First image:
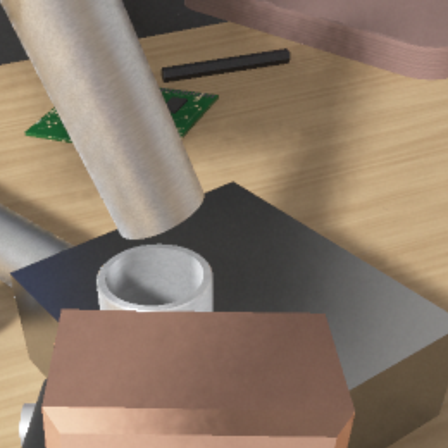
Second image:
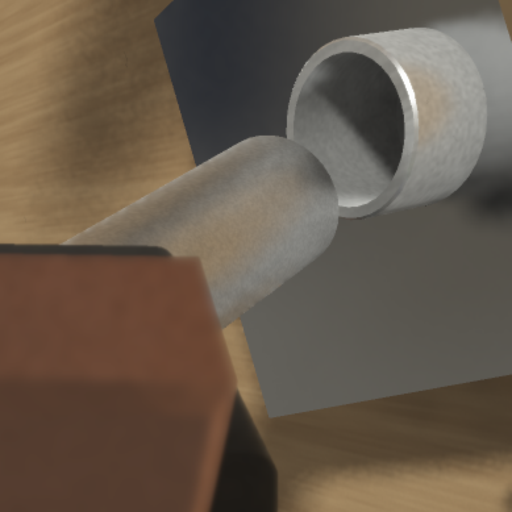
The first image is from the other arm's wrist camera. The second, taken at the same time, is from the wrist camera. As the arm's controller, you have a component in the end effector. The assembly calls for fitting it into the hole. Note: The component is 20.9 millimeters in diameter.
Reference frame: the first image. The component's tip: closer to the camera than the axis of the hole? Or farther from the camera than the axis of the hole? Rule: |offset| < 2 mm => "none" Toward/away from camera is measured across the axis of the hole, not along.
farther
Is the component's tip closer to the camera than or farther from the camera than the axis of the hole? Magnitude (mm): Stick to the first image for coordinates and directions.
9.9 mm farther
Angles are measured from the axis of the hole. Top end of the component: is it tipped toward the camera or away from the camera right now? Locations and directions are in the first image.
away
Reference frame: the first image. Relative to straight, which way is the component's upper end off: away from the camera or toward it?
Its upper end is off away from the camera.
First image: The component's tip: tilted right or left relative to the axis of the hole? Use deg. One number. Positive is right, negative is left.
21
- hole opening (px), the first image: x=154, y=275
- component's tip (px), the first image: x=161, y=212
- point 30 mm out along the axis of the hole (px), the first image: x=145, y=149
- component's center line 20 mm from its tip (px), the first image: x=122, y=130
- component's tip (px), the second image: x=273, y=203
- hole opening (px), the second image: x=345, y=131
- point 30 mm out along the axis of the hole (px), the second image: x=174, y=161
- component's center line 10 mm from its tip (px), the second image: x=236, y=227
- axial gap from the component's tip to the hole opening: 10.1 mm
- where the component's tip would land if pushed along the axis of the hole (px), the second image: x=325, y=192
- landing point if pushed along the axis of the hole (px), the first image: x=163, y=250
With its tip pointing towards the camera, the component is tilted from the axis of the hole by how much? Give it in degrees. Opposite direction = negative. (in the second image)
-18
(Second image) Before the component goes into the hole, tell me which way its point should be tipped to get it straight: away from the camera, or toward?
Toward
